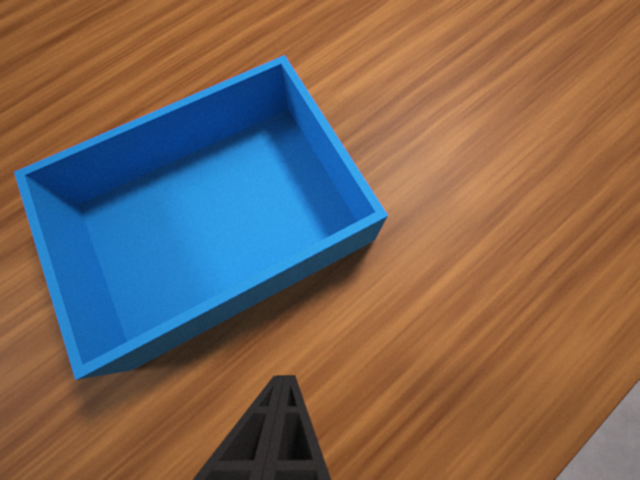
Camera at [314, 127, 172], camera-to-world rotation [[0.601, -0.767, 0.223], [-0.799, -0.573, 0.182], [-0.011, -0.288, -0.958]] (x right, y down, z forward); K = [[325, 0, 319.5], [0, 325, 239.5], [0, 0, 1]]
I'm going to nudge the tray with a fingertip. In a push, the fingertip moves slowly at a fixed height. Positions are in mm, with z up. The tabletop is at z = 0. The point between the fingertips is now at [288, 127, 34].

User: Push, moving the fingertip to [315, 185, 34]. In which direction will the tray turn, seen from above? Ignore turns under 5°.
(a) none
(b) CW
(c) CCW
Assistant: a
